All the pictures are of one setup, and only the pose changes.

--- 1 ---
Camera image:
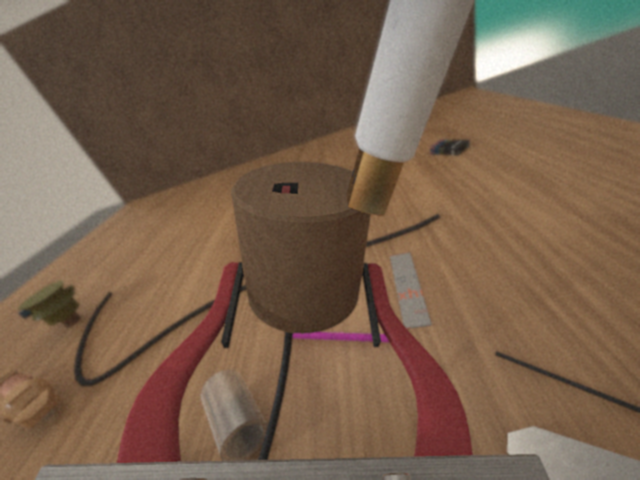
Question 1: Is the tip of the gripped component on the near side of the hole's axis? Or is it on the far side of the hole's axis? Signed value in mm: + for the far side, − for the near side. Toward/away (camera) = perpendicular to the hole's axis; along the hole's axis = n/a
-27

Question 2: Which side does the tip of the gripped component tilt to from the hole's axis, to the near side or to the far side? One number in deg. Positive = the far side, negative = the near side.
0.5

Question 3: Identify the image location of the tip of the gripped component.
[363, 204]

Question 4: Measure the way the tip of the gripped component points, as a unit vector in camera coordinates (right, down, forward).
[-0.19, 0.81, 0.56]

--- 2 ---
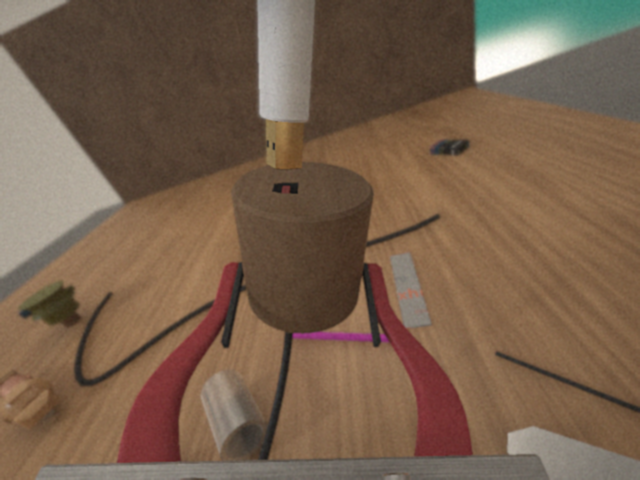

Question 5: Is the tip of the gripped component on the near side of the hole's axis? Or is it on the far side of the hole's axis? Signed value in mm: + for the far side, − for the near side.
-4

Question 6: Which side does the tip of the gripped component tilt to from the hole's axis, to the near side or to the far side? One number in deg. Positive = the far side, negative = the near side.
-5.9

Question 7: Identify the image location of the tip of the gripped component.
[282, 166]

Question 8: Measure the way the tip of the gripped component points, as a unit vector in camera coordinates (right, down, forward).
[-0.08, 0.88, 0.46]

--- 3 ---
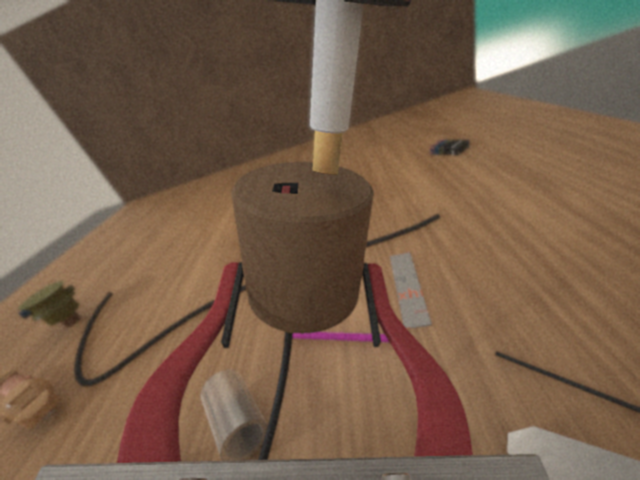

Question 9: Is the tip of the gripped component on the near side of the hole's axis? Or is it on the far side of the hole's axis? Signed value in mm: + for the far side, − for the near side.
0

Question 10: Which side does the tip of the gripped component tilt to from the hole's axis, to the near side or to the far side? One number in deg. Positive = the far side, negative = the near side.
0.8

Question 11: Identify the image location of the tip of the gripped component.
[325, 169]

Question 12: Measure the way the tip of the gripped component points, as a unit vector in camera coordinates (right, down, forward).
[-0.07, 0.82, 0.57]

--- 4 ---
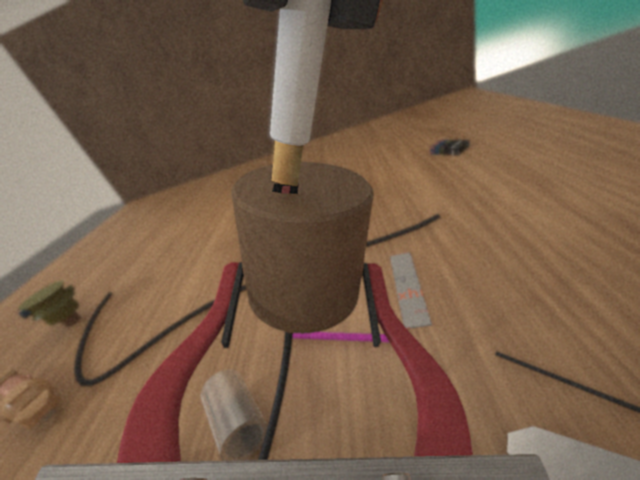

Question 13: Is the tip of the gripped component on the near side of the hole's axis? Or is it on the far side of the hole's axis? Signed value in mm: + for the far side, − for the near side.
-2

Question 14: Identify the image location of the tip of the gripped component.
[284, 179]

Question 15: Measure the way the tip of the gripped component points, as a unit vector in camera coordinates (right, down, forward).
[-0.18, 0.82, 0.54]
